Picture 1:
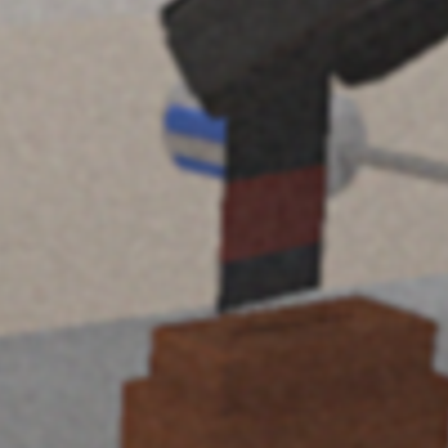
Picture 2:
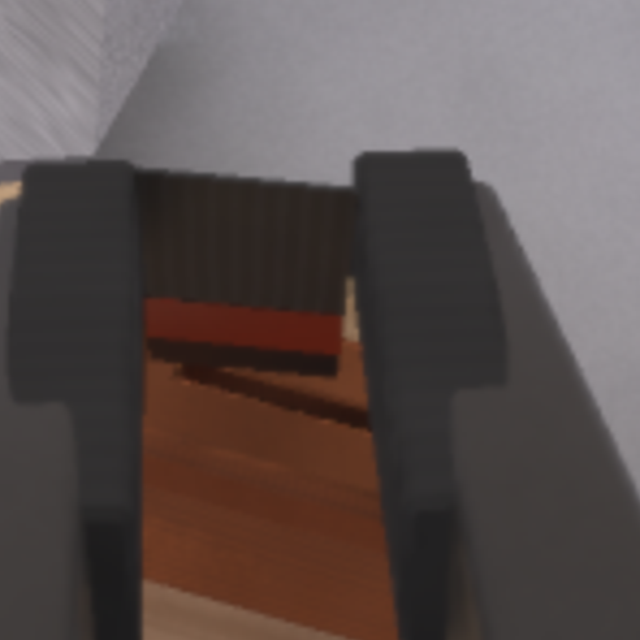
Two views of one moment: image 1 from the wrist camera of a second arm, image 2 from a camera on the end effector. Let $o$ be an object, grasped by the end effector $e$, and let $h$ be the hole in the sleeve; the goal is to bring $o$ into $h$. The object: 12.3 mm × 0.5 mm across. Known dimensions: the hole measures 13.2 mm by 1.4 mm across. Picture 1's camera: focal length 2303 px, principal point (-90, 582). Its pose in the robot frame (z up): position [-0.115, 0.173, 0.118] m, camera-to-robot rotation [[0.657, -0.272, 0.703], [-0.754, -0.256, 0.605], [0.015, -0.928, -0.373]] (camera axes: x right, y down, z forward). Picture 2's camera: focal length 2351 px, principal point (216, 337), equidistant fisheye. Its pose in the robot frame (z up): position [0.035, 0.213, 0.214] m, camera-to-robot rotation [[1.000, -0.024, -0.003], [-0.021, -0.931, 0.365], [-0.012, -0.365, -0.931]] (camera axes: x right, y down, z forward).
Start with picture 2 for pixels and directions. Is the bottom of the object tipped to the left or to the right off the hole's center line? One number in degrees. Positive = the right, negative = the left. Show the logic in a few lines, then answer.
Bottom at (243, 366)
20 mm back along its center line: (245, 232)
If it were straight, that would be at (243, 242)
The difference has a component of 2.5 px to the right
At about 17.56 px/mm, that's 2.5 / 17.56 = 0.1 mm
Its rear end leans asin(0.1 / 20) = 0° that way
Answer: 0
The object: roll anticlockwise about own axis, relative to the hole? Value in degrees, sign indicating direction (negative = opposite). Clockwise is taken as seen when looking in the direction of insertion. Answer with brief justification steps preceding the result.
Across its bottom, its midline runs from (150, 357) to (336, 375)
Matched to the hole, that would run from (154, 341) to (333, 391)
So it's rolled about 11° anticlockwise
Answer: 11
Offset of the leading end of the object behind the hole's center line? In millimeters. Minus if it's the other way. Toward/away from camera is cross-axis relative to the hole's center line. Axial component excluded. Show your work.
Picture 2: bottom at (243, 366), hole at (276, 393)
Picture 1: bottom at (269, 300), hole at (296, 322)
Let g be the gap along the axis, d the offset away from picture 2's camera, and s the offset to the right in picture 2
s ≈ -2.2 mm
In picture 2 it looks 1.7 mm out along the axis: 0.34 g + 0.94 d + 0.02 s = 1.7
In picture 1 it looks 1.5 mm out along the axis: 0.97 g + 0.14 d + 0.22 s = 1.5
Solving: g = 1.9 mm, d = 1.2 mm
Answer: 1.2
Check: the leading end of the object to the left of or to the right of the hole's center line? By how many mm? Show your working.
Bottom at (243, 366), hole at (276, 393)
Gap along the axis ≈ 1.9 mm
Pushed straight in, it lands at (243, 376)
Its miss has a component of 33.3 px to the left
Scale that way ≈ 15.28 px/mm
Offset = 33.3 / 15.28 = 2.2 mm
Answer: left, 2.2 mm
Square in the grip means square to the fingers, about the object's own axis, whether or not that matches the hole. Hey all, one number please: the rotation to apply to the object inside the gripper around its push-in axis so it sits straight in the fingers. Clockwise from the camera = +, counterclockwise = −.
-8°
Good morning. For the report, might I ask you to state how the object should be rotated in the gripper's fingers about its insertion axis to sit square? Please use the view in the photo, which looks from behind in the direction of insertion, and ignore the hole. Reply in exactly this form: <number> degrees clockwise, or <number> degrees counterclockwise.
8 degrees counterclockwise
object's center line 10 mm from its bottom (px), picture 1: (276, 173)
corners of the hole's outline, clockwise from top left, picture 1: (224, 330), (354, 309), (365, 313), (235, 334)
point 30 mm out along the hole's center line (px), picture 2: (283, 202)
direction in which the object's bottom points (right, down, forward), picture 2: [0.00, 0.39, 0.92]
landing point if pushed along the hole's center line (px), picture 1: (267, 324)
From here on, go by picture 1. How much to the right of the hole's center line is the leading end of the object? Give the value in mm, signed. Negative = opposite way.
-2.2
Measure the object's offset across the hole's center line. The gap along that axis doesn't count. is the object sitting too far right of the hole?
no
